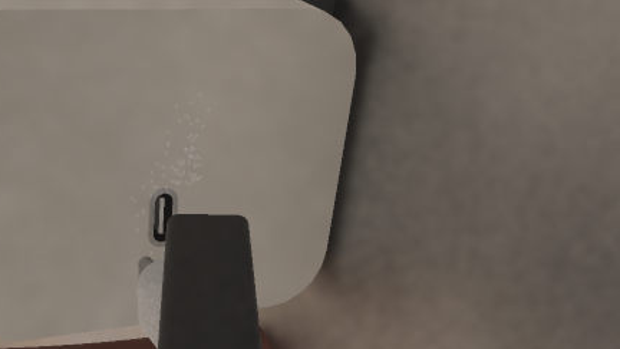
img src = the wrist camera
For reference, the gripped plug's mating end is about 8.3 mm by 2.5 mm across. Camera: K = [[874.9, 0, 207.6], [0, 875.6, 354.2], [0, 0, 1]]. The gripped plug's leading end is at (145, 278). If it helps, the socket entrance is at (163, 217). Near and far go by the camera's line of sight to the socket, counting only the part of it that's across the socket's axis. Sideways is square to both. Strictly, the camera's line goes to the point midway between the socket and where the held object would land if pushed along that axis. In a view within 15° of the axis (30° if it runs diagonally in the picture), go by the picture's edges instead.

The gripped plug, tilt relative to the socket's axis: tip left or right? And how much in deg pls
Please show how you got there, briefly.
Tip at (145, 278)
10 mm back along its center line: (167, 304)
If it were straight, that would be at (165, 307)
The difference has a component of 2.9 px right
At about 6.34 px/mm, that's 2.9 / 6.34 = 0.5 mm
Its back end leans asin(0.5 / 10) = 3° that way, so its tip points left
Answer: 3° left
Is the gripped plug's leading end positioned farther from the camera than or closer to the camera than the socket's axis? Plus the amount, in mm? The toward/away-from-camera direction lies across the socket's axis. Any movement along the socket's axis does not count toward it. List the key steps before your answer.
Tip at (145, 278), socket at (163, 217)
Gap along the axis ≈ 9.6 mm
Pushed straight in, it lands at (127, 253)
Its miss has a component of 6.7 px farther from the camera
Scale that way ≈ 4.95 px/mm
Offset = 6.7 / 4.95 = 1.4 mm
Answer: 1.4 mm farther
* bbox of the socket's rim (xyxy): [153, 193, 172, 241]
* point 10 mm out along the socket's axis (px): (183, 242)
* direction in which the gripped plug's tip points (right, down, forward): [-0.40, -0.48, 0.78]
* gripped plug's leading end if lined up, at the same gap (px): (182, 241)
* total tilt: 3°
